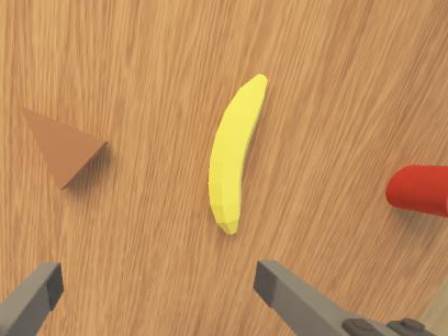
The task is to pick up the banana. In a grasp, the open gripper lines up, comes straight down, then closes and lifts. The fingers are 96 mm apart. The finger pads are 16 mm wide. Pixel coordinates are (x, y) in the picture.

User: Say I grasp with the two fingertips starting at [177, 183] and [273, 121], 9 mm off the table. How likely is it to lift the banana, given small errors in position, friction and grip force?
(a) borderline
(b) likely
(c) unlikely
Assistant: b
